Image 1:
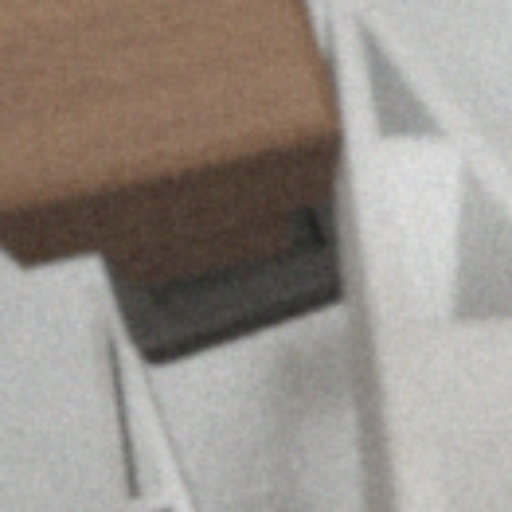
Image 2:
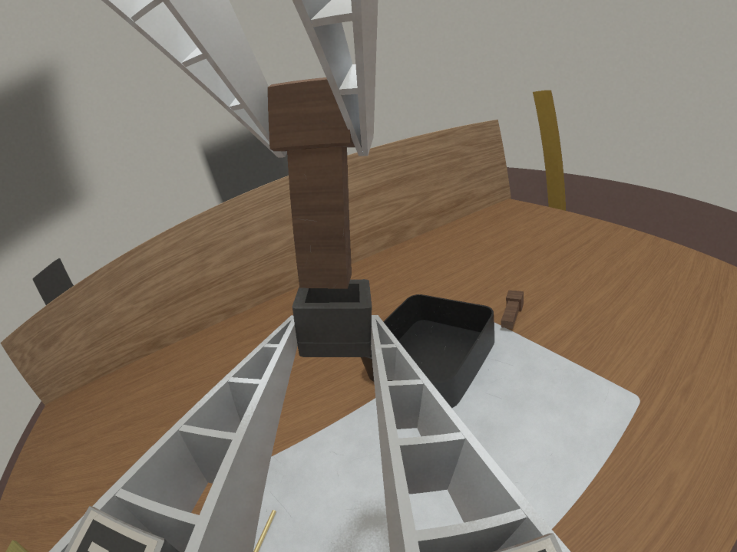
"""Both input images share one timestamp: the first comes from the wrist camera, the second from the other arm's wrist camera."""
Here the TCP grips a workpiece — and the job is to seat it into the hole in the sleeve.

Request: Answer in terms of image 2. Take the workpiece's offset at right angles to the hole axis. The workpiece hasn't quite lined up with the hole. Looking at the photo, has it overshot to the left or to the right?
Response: It has overshot to the left.
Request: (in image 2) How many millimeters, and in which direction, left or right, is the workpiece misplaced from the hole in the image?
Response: 2.5 mm, left
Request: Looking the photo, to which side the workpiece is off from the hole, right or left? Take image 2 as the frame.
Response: Left
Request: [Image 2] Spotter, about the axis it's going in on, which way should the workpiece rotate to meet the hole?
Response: Counterclockwise
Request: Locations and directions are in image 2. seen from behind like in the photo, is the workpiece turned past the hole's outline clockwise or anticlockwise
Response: clockwise
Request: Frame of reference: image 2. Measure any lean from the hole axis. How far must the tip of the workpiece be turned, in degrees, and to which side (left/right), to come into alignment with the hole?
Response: 1.6 degrees, left
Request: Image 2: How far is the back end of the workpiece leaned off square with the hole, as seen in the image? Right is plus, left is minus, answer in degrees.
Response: -1.6°
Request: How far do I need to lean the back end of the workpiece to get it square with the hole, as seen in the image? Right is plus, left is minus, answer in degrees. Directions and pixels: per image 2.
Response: 1.6°
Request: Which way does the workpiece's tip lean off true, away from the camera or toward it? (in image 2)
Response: Toward
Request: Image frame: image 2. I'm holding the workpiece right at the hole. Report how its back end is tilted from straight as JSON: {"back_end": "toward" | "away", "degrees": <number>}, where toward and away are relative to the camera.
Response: {"back_end": "away", "degrees": 1.6}
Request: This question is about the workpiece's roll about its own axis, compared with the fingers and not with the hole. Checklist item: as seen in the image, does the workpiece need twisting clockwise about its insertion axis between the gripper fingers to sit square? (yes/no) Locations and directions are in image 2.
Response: Yes
